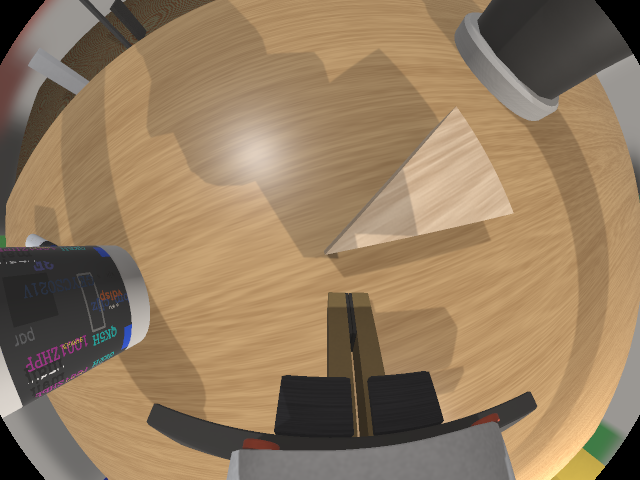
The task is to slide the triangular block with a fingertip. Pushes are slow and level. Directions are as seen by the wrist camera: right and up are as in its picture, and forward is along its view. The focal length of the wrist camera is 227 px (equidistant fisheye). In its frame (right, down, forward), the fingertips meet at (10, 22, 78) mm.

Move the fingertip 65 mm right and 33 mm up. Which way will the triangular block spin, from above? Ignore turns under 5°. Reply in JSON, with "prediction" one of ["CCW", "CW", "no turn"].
{"prediction": "CCW"}

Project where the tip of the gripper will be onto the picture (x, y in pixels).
(492, 215)

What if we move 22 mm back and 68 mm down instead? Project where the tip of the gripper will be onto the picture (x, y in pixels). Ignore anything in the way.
(344, 469)

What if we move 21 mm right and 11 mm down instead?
(400, 328)

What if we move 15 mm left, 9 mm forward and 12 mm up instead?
(306, 266)

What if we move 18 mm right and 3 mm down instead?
(395, 307)

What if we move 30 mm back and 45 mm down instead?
(350, 454)
